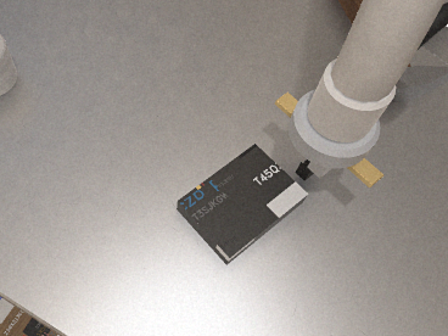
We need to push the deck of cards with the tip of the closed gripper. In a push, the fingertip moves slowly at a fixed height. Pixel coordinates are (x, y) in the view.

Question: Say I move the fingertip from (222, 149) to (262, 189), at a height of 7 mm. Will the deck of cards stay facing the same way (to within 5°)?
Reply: No.
